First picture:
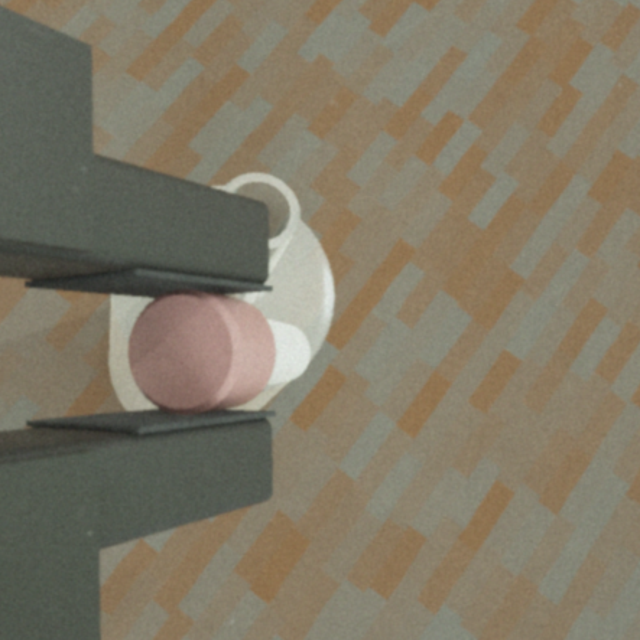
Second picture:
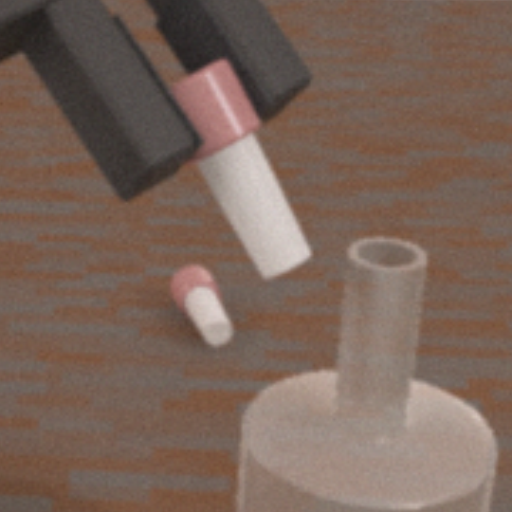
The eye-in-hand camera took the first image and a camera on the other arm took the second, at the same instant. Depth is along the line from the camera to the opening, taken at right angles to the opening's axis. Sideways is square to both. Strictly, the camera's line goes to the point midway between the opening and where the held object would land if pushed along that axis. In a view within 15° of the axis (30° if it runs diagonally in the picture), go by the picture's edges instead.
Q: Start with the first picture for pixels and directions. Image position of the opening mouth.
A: (258, 211)
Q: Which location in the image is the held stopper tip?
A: (281, 352)
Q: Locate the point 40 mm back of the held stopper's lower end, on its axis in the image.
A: (199, 352)
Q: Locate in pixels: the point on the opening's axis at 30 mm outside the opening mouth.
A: (290, 140)
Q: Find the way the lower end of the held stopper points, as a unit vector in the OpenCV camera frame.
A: [0.47, 0.00, 0.88]
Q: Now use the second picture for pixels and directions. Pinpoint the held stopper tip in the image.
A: (287, 265)
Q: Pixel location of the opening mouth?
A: (387, 254)
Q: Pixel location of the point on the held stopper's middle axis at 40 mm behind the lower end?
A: (201, 106)
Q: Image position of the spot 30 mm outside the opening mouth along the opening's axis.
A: (400, 135)
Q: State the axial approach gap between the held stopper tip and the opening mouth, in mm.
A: 7 mm
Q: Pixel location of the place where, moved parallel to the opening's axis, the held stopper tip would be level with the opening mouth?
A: (285, 293)
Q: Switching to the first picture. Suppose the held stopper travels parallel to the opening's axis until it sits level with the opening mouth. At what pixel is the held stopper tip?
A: (274, 361)
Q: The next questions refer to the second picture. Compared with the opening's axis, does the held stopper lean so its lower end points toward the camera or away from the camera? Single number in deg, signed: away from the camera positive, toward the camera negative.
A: -14
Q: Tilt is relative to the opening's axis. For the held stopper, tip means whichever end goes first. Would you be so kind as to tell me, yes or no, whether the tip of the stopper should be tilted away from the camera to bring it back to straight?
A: Yes
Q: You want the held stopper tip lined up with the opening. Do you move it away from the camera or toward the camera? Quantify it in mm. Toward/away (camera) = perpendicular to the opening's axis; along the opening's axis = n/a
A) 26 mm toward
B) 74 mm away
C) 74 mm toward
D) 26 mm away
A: D
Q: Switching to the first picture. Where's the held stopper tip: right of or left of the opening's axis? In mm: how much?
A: right, 20 mm
